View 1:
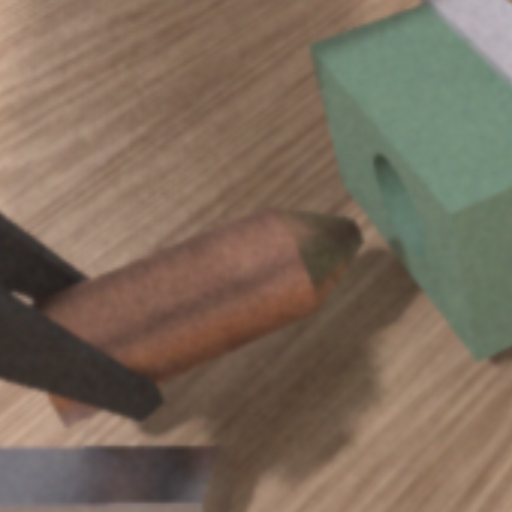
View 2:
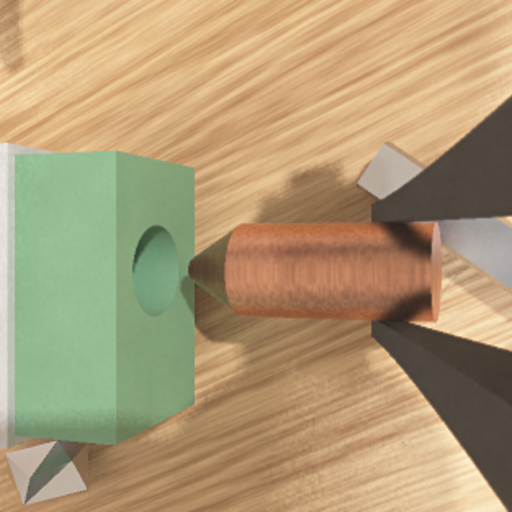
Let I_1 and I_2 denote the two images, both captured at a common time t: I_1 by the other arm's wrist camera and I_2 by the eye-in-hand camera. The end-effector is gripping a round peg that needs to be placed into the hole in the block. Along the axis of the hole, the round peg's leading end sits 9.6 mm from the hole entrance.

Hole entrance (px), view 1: [399, 206]
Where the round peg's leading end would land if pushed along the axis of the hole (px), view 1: [401, 212]
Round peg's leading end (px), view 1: [357, 231]
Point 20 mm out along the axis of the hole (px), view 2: [229, 271]
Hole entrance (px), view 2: [157, 270]
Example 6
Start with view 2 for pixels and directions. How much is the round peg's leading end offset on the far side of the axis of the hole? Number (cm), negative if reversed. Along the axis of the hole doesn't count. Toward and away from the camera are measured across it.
0.12
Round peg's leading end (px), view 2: [193, 269]
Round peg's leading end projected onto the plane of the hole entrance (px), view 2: [159, 268]
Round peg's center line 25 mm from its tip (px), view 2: [286, 270]
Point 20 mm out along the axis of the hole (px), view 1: [306, 246]
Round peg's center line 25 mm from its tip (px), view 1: [237, 283]
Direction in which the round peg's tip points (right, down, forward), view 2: [-0.96, 0.00, 0.27]
